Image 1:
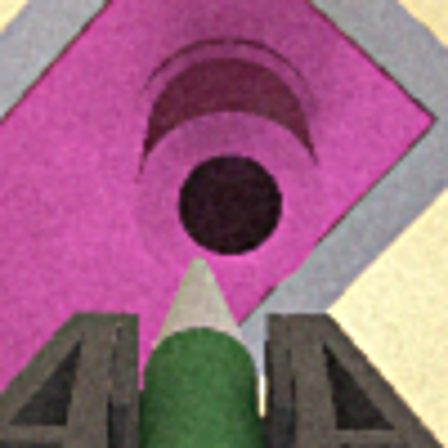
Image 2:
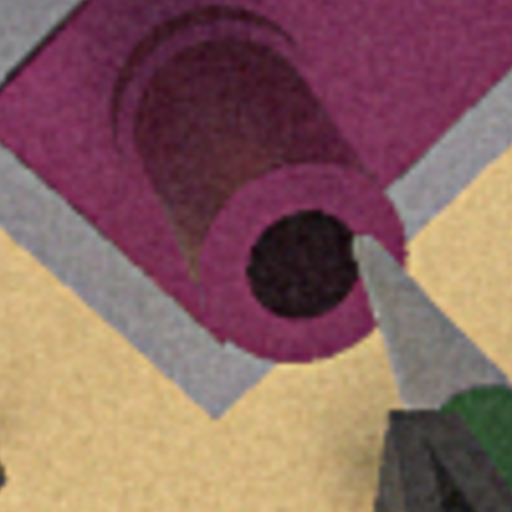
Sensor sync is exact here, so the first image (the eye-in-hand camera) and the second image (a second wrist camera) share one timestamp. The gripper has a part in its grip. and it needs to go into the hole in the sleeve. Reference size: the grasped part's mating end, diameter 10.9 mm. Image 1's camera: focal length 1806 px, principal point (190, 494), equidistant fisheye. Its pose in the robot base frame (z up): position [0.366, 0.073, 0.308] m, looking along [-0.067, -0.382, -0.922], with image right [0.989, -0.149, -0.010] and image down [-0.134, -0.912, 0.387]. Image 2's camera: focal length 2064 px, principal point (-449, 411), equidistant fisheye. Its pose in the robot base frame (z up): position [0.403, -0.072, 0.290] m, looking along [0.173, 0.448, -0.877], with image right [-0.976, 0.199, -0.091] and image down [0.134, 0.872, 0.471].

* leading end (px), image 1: (198, 267)
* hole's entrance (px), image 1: (230, 205)
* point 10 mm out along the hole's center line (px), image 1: (231, 225)
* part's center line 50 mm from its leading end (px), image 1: (200, 415)
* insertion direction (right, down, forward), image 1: [0.01, -0.39, 0.92]
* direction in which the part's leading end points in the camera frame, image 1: [0.00, -0.39, 0.92]
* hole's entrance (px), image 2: (304, 265)
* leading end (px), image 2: (362, 244)
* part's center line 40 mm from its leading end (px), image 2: (477, 437)
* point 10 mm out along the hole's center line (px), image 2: (327, 306)
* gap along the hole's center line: 7.4 mm
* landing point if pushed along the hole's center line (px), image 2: (344, 215)
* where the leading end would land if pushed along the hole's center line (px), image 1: (198, 250)
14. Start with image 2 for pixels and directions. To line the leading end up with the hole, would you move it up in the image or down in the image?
down
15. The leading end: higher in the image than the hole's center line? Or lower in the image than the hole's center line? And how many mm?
higher, 5.9 mm
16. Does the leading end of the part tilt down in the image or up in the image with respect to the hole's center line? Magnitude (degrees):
0 deg
